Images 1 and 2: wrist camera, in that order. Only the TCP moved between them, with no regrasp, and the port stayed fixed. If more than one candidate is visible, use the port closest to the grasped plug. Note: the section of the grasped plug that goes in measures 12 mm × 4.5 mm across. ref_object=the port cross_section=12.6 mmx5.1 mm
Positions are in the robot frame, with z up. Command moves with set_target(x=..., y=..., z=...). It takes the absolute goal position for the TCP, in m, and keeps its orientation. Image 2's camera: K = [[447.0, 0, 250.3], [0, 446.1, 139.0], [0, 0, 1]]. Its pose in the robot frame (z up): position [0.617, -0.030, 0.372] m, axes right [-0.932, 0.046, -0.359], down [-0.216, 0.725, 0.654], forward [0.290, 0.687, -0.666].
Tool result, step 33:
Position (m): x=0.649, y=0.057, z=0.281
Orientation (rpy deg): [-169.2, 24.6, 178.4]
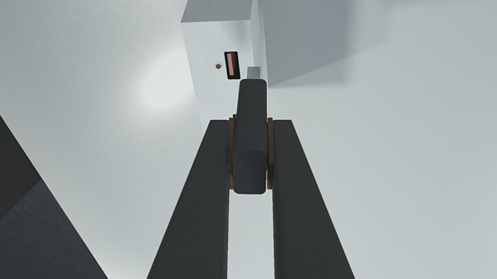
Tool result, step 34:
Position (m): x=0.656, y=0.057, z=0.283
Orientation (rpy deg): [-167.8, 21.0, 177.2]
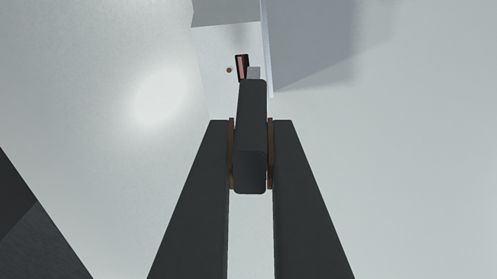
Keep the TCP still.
set_target(x=0.656, y=0.057, z=0.283)

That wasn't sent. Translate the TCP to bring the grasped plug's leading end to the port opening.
set_target(x=0.663, y=0.058, z=0.275)

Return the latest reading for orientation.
[-167.8, 21.0, 177.2]
